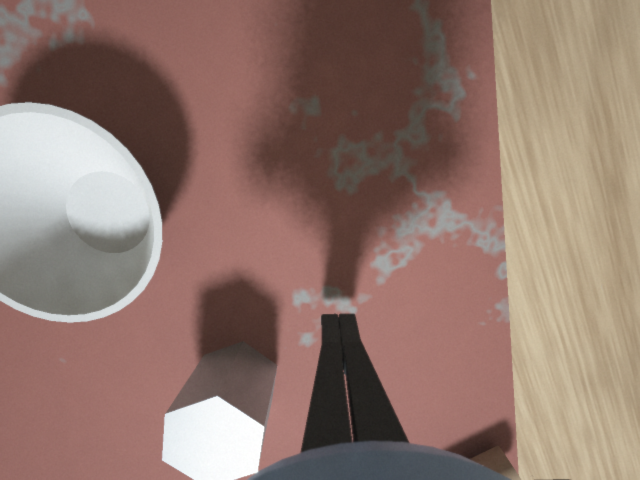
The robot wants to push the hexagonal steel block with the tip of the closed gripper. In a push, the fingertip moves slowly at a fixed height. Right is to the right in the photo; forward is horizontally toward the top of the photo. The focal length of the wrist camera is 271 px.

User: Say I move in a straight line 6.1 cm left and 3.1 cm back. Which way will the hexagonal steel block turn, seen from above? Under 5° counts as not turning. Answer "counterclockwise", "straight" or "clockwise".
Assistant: counterclockwise
